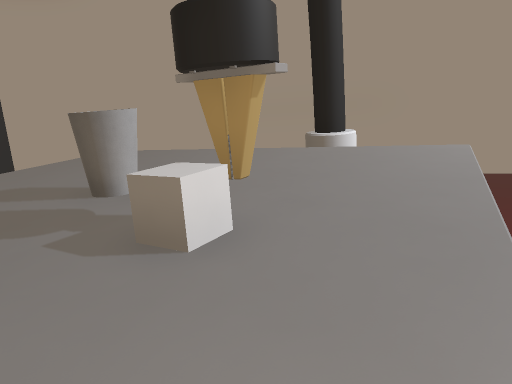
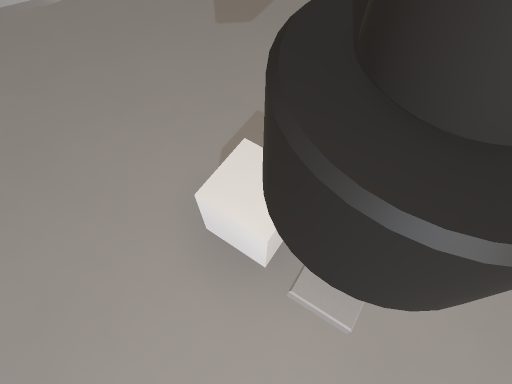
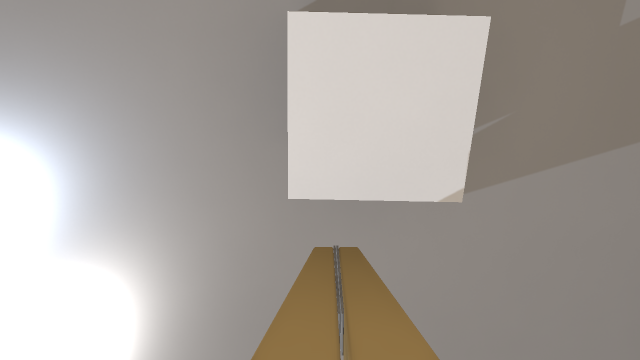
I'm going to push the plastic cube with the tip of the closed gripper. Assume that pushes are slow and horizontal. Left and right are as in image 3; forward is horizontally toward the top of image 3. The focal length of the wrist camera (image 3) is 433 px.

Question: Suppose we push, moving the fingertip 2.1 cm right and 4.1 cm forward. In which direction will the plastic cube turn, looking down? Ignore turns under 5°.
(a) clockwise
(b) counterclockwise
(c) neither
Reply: b

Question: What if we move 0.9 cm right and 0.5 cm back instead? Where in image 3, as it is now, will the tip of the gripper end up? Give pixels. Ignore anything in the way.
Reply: (362, 275)

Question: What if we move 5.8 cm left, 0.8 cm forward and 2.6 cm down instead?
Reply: (178, 208)
